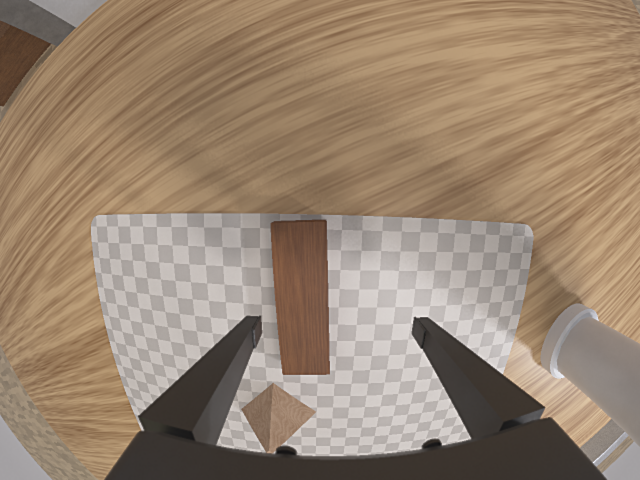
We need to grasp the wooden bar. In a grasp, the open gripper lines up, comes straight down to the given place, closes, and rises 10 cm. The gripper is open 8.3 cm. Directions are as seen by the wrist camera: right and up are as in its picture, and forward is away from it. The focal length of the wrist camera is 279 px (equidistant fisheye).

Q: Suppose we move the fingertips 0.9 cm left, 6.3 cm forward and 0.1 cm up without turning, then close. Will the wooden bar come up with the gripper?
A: Yes.

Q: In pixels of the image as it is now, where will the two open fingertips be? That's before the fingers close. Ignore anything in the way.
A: [267, 298] and [375, 300]
